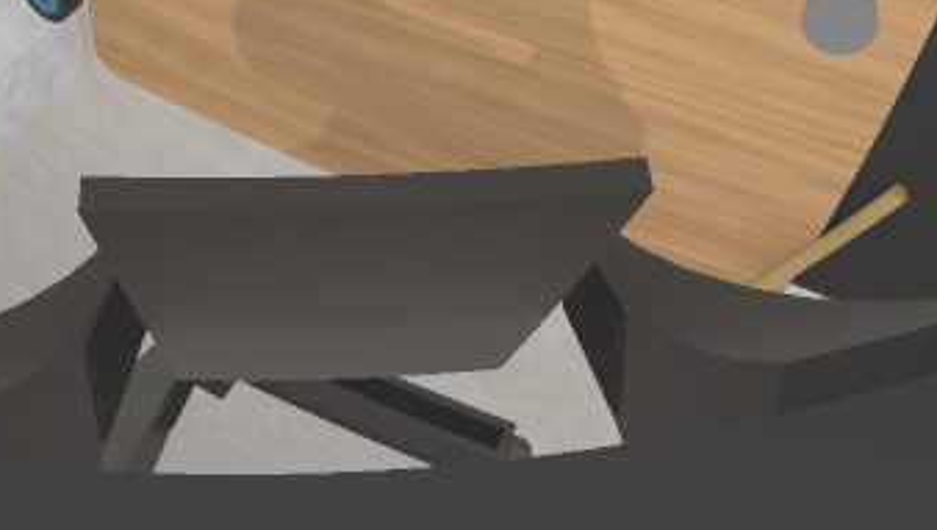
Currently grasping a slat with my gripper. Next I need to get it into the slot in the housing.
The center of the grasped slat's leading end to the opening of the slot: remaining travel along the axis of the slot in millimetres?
Can't tell exactly from nearly end-on: roughly 0 to 14 mm. A side view would help.

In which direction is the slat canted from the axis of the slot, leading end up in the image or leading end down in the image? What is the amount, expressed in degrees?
1° down

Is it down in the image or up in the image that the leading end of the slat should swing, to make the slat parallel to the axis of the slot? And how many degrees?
1° up

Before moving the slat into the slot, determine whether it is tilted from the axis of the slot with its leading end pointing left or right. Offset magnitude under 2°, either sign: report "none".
left

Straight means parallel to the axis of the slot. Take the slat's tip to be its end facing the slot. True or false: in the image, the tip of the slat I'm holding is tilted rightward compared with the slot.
False

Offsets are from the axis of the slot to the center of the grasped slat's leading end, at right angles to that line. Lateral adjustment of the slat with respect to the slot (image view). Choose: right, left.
Right
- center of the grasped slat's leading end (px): (340, 369)

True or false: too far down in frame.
False

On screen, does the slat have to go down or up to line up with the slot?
Down
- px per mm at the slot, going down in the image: 5.6
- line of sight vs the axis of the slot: 10°
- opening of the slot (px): (355, 380)
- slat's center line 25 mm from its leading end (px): (346, 334)
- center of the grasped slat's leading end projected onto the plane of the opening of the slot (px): (340, 373)

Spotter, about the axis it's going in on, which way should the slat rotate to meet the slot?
Clockwise

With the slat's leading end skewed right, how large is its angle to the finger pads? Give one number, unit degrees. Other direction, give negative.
-4
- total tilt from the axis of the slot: 4°
